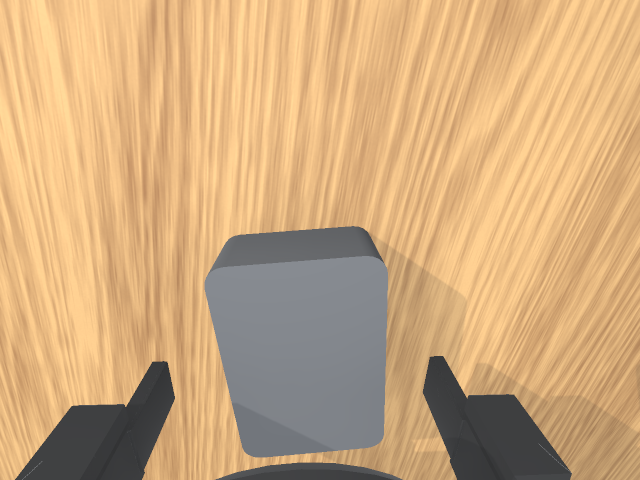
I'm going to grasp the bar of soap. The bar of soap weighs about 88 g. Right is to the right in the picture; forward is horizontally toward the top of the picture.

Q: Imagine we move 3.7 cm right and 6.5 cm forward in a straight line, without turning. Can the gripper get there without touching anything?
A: No
